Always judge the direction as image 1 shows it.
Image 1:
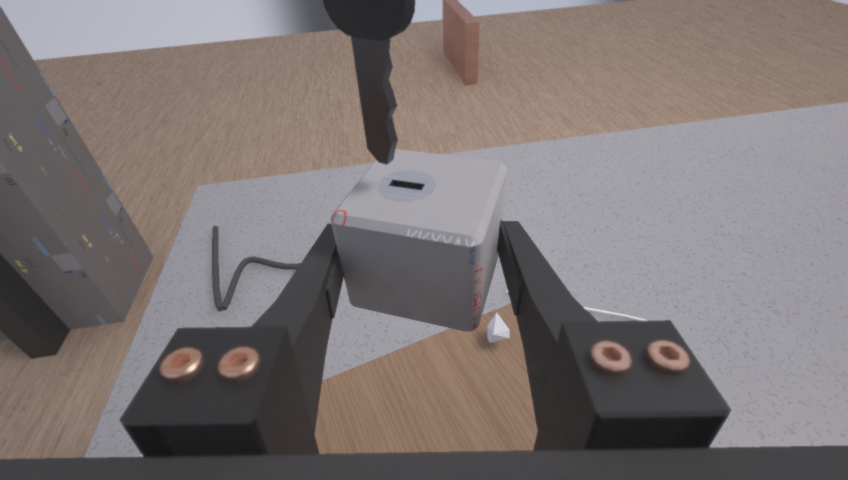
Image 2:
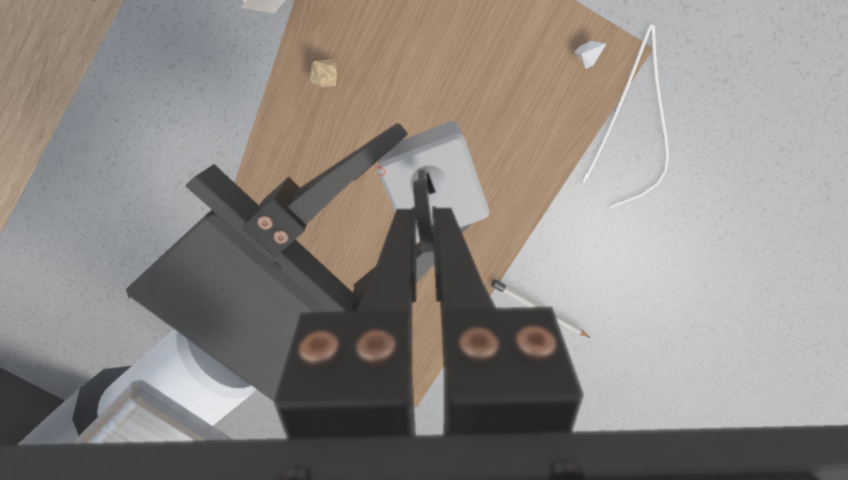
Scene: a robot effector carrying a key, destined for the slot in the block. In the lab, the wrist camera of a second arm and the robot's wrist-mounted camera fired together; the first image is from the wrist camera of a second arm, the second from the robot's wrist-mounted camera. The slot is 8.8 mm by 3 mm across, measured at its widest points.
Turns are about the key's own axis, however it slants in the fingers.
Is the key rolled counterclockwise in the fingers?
Yes
